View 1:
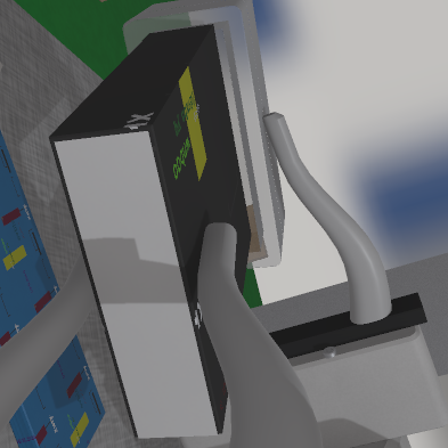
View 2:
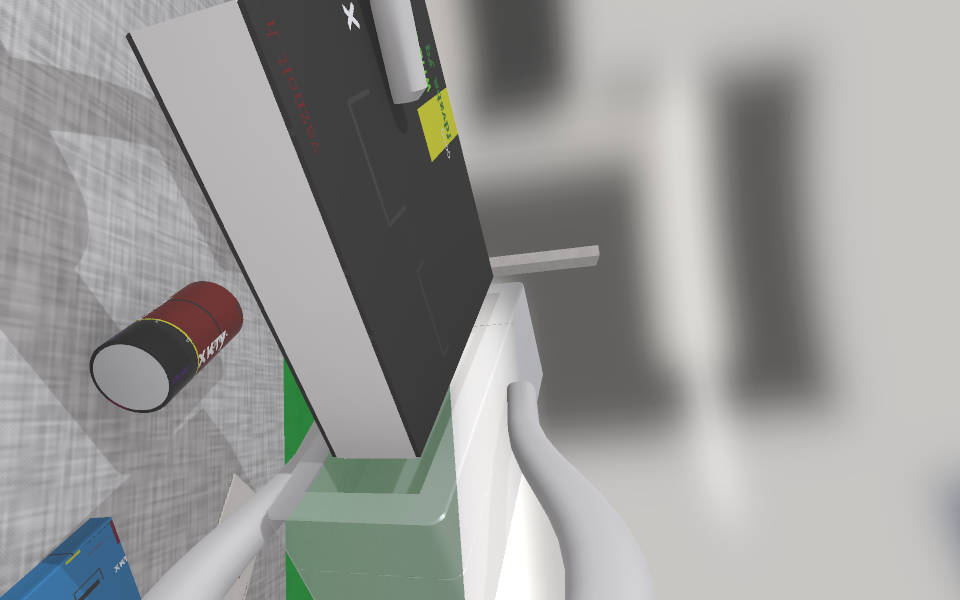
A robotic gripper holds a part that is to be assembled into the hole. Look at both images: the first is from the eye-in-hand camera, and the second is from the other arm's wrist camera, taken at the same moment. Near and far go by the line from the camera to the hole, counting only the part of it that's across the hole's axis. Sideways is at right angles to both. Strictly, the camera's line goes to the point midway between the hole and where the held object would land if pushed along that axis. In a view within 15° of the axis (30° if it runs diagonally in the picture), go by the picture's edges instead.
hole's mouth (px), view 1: [205, 150]
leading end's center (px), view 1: [203, 138]
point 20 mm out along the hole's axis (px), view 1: [194, 175]
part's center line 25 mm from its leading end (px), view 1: [190, 172]
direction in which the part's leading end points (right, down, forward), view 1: [0.11, -0.35, 0.93]
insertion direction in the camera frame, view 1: [0.12, -0.32, 0.94]
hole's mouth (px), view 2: [423, 371]
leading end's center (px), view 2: [428, 350]
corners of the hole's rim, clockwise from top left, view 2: [425, 300], [500, 292], [419, 494], [304, 492]
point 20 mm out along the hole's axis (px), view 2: [400, 304]
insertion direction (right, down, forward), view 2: [0.23, 0.87, 0.44]
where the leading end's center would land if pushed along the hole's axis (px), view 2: [431, 359]
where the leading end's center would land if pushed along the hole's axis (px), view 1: [204, 135]
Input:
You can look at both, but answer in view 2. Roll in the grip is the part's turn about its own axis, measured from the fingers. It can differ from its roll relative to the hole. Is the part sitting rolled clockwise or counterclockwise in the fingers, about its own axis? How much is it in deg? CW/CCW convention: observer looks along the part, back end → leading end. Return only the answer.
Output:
0 degrees
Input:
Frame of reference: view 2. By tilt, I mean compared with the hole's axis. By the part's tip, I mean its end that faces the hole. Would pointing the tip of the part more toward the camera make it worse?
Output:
No
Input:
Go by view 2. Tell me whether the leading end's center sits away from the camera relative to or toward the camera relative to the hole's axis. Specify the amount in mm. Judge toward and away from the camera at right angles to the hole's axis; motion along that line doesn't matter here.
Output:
away, 4 mm
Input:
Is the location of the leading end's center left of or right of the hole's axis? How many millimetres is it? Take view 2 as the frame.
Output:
right, 3 mm
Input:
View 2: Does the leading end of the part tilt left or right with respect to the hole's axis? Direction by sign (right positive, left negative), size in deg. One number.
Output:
1
